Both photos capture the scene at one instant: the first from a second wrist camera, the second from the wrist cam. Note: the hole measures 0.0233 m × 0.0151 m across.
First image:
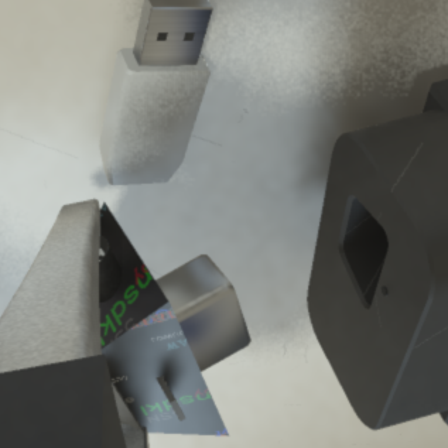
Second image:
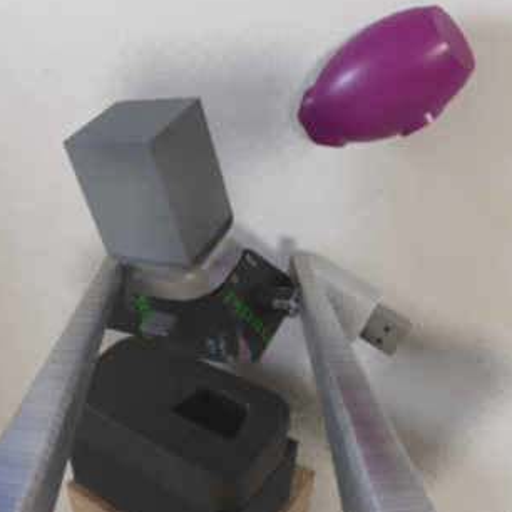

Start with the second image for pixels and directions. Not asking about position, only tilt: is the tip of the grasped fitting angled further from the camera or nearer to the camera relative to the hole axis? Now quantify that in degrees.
Further, 2°
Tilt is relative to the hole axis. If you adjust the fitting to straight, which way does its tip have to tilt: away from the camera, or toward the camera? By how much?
Toward the camera, 2 degrees
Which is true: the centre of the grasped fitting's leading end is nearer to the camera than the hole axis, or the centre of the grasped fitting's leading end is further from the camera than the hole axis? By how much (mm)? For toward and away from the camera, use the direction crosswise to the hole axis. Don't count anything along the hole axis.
Nearer, 0.1 mm
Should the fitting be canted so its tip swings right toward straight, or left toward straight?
Left
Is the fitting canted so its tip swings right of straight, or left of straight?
Right
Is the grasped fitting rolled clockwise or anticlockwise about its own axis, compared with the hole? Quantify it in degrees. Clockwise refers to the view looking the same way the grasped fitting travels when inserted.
Anticlockwise, 4°
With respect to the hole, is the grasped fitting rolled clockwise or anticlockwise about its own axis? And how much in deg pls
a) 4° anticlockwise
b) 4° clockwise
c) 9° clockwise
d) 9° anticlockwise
a
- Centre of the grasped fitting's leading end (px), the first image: (227, 294)
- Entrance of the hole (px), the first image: (360, 249)
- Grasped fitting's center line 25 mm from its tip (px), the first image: (121, 354)
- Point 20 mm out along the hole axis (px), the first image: (267, 274)
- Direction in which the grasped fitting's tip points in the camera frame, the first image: [0.87, -0.49, -0.02]
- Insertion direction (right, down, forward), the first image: [0.97, -0.26, 0.03]
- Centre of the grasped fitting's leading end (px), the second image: (207, 342)
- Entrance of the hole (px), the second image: (213, 409)
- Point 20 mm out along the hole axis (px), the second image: (214, 364)
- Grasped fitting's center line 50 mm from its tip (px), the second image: (156, 195)
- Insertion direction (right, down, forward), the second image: [0.02, 0.91, 0.42]
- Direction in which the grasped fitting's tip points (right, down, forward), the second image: [0.27, 0.86, 0.43]
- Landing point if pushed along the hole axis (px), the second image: (207, 409)
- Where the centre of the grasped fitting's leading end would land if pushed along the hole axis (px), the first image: (361, 258)
